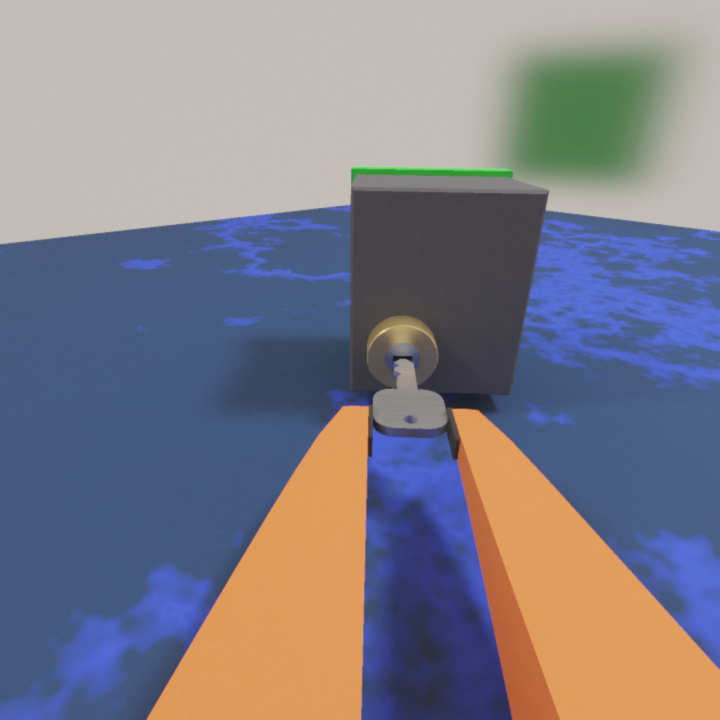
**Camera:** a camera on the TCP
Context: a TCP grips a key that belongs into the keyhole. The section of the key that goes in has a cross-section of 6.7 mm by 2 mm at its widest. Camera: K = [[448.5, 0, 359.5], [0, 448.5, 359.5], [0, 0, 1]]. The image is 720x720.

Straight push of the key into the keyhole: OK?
Yes. It's lined up and straight, so push it straight in.
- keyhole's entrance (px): (402, 358)
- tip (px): (403, 361)
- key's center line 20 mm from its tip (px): (406, 390)
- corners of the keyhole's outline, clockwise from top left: (392, 355), (412, 356), (412, 361), (392, 361)
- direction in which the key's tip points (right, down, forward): [0.03, -0.45, 0.89]
